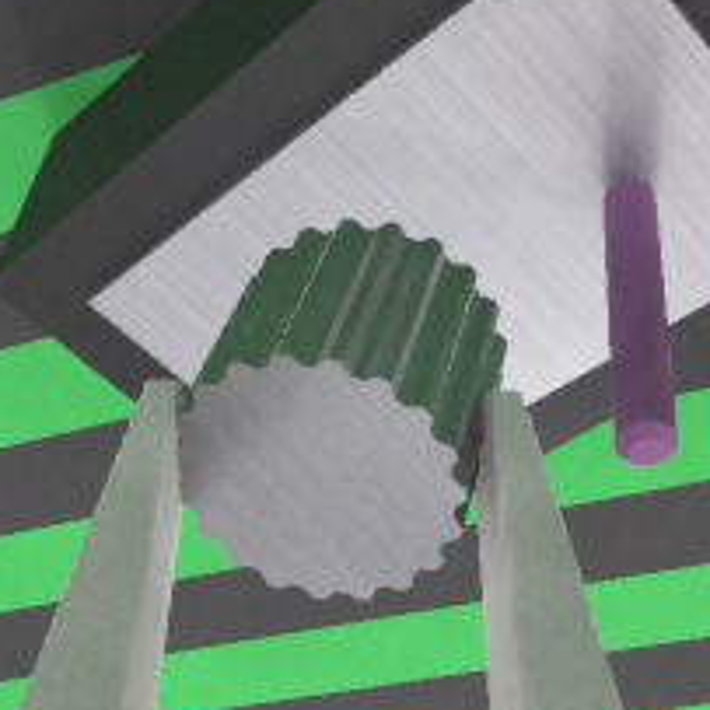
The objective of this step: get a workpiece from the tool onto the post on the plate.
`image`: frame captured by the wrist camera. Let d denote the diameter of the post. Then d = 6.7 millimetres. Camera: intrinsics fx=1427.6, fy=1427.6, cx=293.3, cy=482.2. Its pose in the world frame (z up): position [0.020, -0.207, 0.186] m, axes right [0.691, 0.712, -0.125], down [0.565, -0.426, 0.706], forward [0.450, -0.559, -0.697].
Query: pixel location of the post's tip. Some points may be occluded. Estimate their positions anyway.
(646, 452)
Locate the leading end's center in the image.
(372, 340)
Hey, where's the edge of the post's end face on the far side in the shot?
(645, 465)
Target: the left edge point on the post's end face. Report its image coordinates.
(628, 452)
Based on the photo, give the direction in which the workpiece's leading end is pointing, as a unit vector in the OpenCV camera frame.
[0.26, -0.61, 0.75]
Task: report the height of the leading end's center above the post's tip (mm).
5.1
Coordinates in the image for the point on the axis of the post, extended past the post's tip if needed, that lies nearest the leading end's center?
(649, 486)
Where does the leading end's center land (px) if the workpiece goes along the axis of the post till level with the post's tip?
(376, 307)
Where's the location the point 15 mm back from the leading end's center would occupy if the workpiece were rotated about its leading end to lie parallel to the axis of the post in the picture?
(357, 446)
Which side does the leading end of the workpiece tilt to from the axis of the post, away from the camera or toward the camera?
away
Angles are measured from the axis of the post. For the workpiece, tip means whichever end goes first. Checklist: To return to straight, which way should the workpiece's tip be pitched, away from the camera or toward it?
The tip should be pitched 7° toward the camera.
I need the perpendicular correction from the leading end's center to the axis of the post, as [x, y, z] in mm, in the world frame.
[32.4, 9.5, 0.0]
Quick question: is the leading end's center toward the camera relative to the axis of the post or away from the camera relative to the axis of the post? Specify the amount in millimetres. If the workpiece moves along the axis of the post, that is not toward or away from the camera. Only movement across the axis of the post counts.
19.2 mm toward
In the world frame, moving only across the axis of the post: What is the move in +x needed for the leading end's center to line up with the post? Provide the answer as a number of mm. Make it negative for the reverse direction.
32.4
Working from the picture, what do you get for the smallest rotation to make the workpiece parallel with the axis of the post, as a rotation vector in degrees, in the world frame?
[-1, 10, 0]
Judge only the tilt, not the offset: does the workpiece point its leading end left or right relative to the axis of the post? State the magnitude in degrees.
7° right
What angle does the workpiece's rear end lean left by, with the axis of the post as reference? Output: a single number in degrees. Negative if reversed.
7
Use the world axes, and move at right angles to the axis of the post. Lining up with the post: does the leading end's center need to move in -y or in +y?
+y
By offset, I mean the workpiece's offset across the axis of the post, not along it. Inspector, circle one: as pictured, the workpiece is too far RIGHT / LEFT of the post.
Left
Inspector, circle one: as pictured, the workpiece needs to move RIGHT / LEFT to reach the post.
Right
